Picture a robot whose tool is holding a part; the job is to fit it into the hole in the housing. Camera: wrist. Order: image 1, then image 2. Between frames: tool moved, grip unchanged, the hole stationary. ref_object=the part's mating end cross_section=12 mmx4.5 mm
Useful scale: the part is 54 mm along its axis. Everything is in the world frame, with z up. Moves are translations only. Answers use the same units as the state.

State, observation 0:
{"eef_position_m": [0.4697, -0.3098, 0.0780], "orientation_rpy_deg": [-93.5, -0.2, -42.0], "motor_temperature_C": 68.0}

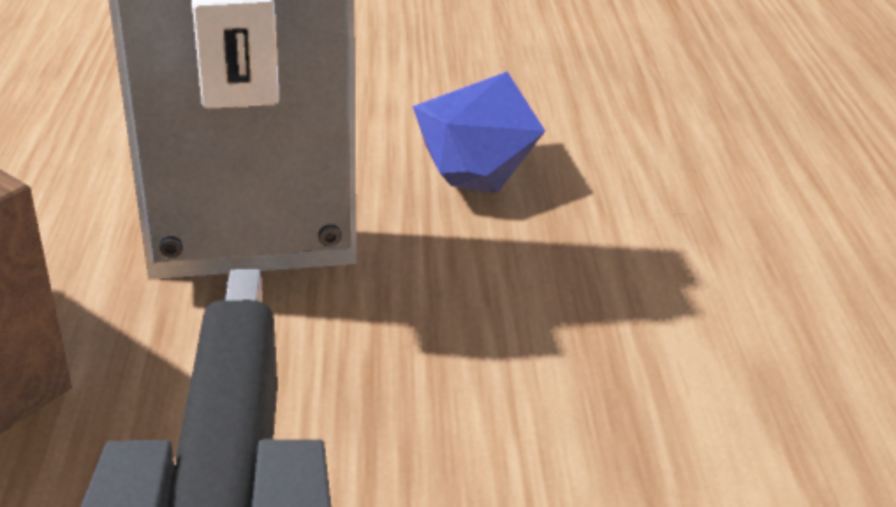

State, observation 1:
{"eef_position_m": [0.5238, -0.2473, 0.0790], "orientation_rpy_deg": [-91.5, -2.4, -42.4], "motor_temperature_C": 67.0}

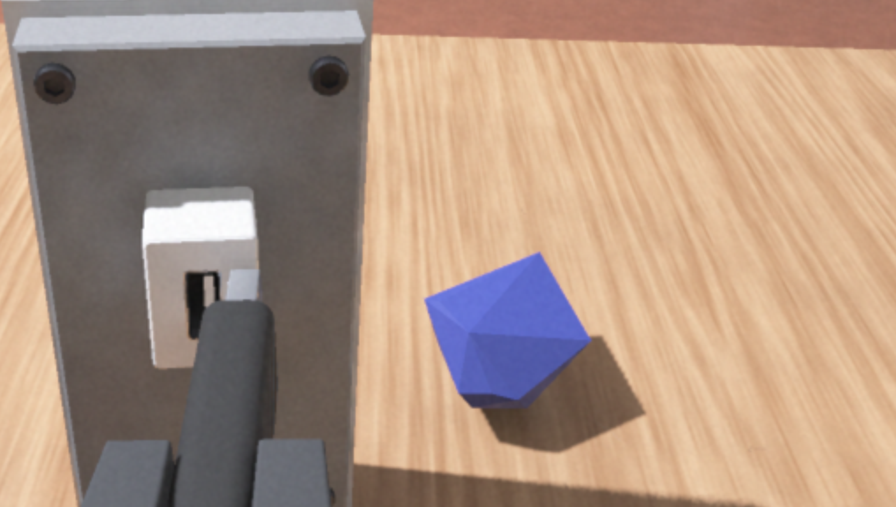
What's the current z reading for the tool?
0.0790 m

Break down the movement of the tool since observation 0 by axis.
[0.0541, 0.0625, 0.0010]
